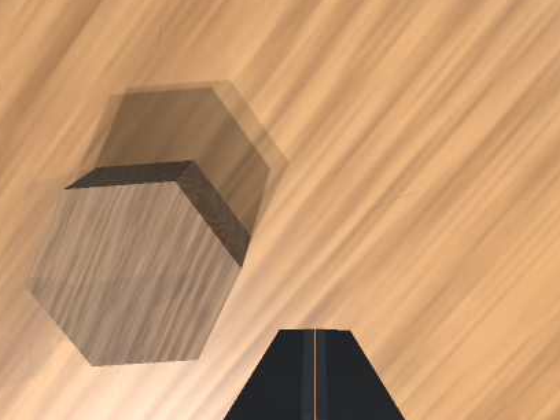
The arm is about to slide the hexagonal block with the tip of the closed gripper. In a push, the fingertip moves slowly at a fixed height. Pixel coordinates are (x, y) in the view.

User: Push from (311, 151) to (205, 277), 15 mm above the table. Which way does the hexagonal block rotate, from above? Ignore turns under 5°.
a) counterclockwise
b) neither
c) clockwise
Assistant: c
